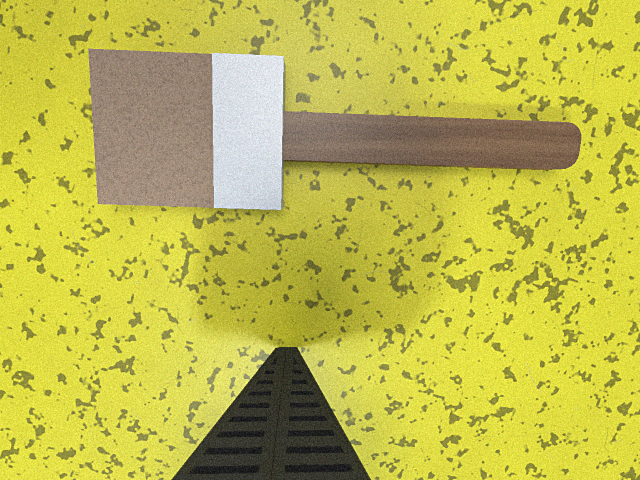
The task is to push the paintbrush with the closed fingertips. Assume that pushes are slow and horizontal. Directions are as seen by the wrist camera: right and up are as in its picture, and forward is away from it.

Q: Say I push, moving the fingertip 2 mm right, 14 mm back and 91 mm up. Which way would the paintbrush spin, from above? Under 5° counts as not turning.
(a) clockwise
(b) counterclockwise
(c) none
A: c
